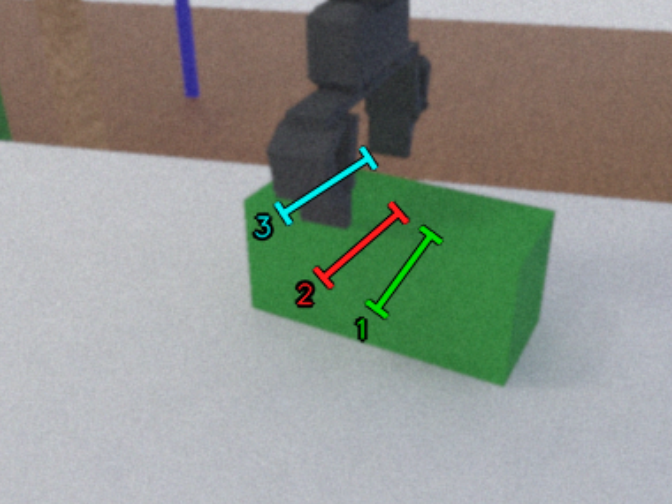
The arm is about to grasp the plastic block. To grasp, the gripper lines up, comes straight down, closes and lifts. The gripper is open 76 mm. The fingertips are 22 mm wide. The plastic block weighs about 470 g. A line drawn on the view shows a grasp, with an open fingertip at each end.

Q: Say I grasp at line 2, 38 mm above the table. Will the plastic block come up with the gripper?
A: Yes.
